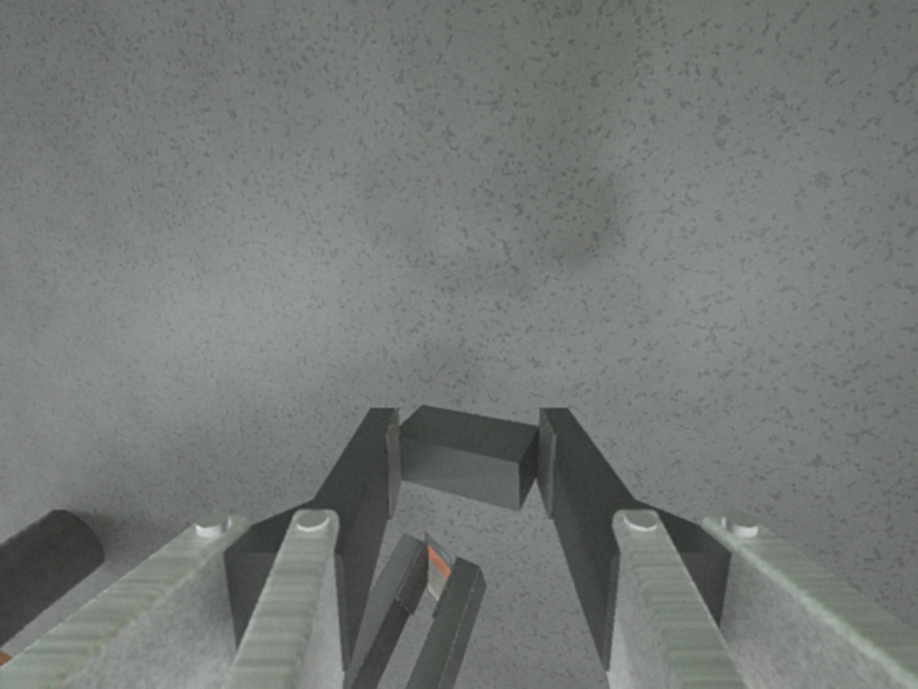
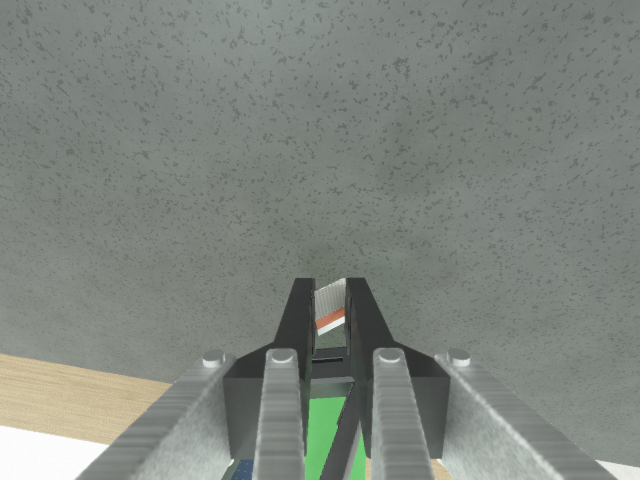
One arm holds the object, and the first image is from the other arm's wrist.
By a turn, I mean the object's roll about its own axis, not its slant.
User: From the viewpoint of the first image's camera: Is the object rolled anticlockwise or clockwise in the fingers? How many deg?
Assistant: clockwise, 27 degrees

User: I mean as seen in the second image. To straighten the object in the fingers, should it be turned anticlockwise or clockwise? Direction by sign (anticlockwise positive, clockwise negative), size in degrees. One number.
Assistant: -27

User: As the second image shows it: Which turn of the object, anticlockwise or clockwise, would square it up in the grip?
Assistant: clockwise

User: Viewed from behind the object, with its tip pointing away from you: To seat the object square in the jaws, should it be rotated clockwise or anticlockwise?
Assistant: clockwise
